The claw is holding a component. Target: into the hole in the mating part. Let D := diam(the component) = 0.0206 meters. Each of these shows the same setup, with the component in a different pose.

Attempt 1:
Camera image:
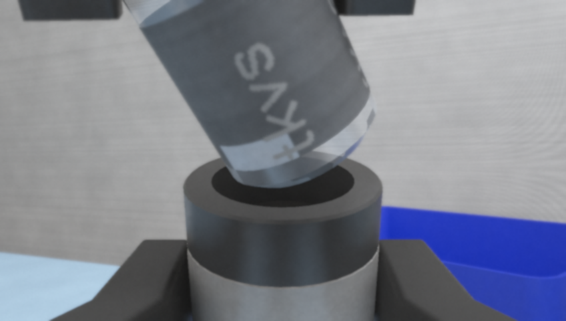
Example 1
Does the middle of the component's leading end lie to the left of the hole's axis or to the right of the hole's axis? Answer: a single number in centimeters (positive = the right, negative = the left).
+0.35
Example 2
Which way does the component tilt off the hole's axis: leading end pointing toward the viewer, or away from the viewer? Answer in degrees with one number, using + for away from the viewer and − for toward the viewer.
+11
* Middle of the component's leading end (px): [307, 146]

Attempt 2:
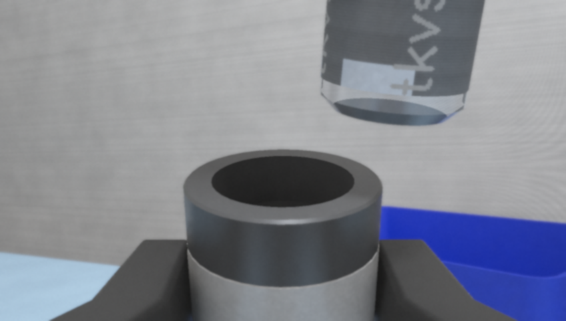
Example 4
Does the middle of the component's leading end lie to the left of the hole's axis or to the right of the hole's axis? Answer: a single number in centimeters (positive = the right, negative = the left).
+1.55
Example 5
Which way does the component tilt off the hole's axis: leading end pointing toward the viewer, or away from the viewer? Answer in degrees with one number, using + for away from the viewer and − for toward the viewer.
0
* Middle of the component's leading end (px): [388, 110]

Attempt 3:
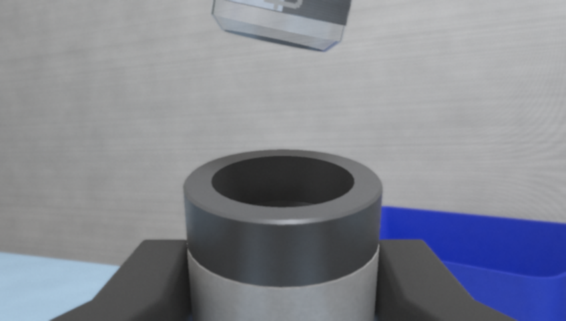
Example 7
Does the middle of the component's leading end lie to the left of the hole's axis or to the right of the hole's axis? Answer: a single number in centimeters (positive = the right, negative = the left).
-0.13
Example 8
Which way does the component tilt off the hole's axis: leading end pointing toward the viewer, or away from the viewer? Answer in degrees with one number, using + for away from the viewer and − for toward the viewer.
-3
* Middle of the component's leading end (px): [274, 40]

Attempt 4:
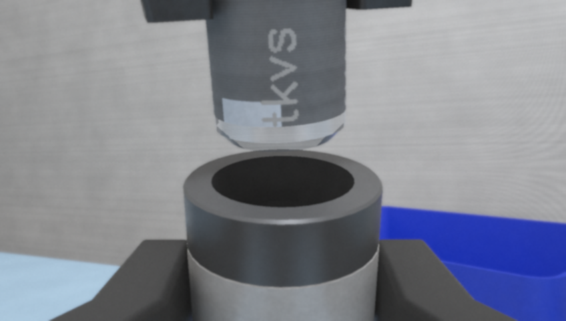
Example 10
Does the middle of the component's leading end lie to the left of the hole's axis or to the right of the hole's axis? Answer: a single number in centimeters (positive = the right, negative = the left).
-0.03
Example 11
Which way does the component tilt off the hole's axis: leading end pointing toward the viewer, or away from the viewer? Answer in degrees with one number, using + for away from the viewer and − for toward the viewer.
+1
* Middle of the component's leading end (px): [281, 135]

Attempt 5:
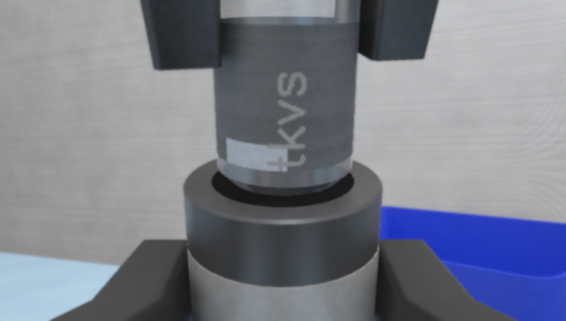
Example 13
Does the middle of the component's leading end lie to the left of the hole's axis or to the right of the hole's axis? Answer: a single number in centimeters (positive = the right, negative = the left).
+0.03
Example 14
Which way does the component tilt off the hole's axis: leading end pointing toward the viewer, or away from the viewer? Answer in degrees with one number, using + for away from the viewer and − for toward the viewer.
0
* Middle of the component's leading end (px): [284, 174]

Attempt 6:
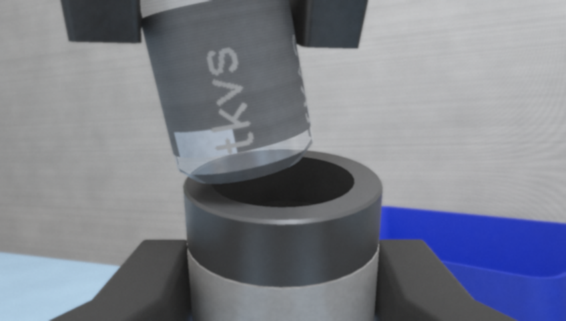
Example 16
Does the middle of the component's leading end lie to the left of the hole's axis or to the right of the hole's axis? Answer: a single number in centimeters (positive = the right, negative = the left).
-0.53
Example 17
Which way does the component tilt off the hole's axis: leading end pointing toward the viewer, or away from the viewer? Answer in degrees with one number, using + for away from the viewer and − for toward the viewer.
-5
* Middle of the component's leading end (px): [248, 165]
